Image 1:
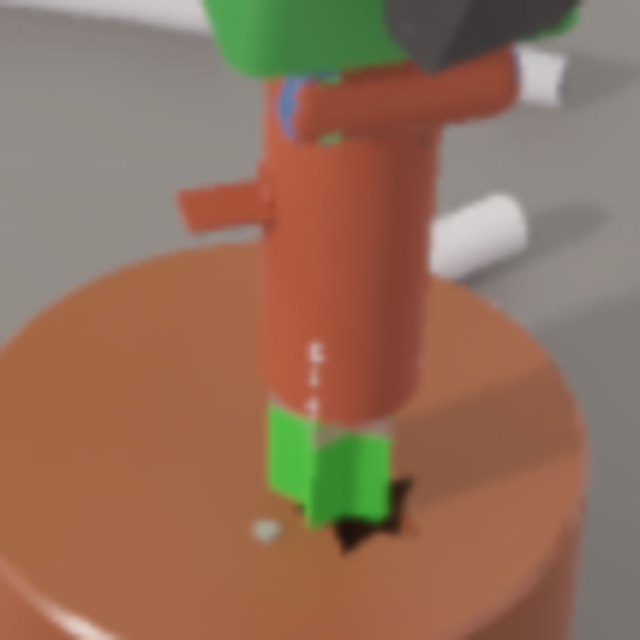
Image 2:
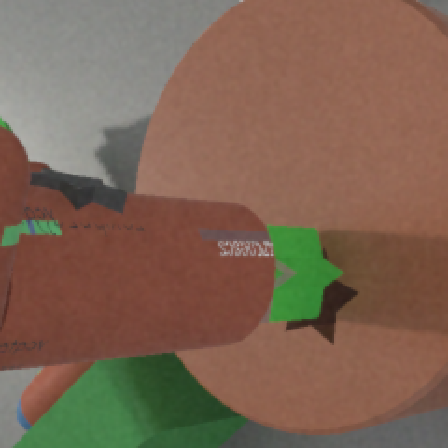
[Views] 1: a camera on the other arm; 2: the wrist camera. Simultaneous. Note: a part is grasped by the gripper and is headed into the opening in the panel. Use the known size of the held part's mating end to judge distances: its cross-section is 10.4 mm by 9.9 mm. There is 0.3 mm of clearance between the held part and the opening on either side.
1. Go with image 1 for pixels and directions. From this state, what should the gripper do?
Roll the part 5° counterclockwise, as seen from its back end. Move the part 3 mm right and 2 mm closer to the camera. Then guide it straight in.
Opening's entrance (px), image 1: (362, 507)
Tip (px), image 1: (332, 490)
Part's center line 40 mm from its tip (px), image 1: (353, 112)
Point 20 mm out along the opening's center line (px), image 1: (369, 330)
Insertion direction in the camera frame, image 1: [0.02, 0.65, 0.76]
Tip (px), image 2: (306, 273)
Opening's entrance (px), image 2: (315, 297)
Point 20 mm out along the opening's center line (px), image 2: (194, 302)
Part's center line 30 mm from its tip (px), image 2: (108, 275)
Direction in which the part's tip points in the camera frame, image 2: [0.43, -0.01, 0.90]
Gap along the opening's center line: 0 mm
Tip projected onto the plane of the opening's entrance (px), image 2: (308, 273)
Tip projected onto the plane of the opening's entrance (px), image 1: (332, 492)
